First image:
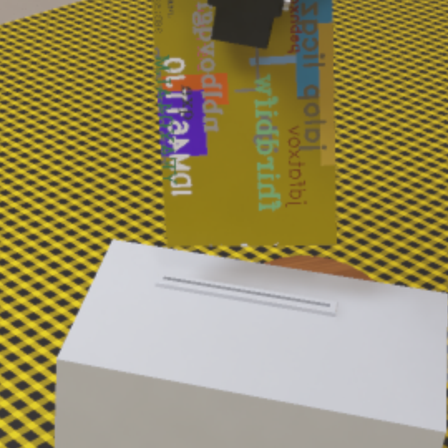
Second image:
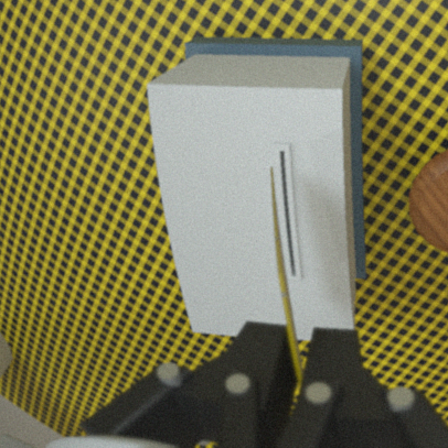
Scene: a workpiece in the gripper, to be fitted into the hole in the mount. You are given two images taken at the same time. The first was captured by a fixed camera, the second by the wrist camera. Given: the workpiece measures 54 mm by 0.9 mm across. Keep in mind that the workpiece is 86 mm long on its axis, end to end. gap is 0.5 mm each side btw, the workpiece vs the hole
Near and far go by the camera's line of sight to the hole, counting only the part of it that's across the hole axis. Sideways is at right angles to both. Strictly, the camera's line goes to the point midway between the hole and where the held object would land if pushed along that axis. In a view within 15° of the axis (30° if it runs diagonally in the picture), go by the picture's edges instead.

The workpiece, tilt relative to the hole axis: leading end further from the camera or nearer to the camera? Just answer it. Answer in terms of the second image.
Further
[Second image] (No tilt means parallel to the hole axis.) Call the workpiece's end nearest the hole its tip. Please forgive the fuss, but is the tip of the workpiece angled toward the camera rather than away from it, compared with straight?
No
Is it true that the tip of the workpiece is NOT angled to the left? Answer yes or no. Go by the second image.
no
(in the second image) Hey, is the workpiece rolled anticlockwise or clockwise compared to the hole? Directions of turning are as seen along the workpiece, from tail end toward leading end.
Anticlockwise
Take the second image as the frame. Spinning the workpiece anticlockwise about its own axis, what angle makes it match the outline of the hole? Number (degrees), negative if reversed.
-2
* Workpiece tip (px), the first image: x=250, y=245
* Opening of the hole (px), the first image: x=245, y=291
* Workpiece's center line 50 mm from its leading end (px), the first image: x=244, y=92
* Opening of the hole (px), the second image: x=287, y=217
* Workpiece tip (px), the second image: x=280, y=240
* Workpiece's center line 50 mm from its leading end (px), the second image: x=289, y=308
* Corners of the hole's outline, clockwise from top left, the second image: x=279, y=151, x=284, y=152, x=296, y=275, x=291, y=275
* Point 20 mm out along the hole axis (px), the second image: x=279, y=245
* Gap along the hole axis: 1.8 cm
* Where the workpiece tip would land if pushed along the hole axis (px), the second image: x=287, y=216
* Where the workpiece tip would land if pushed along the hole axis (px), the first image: x=244, y=291
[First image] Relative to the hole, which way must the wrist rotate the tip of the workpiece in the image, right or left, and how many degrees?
Left, 9 degrees
